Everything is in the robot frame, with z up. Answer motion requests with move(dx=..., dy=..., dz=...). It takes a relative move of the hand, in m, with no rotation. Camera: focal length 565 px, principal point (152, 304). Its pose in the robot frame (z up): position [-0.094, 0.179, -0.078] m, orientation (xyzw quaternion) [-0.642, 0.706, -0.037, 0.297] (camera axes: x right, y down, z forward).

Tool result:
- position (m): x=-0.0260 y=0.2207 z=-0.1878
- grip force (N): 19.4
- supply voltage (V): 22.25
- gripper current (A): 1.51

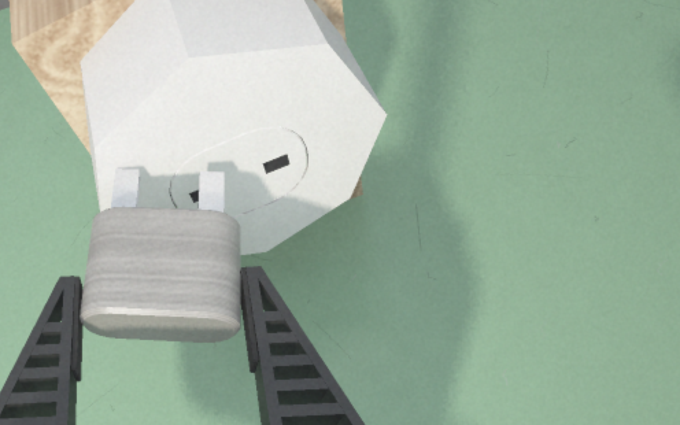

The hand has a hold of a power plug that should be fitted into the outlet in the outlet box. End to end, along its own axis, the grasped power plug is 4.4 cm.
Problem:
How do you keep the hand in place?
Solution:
move(dx=0.0000, dy=0.0000, dz=0.0000)

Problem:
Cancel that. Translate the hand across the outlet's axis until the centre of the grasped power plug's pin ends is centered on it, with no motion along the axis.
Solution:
move(dx=0.0029, dy=-0.0156, dz=-0.0164)
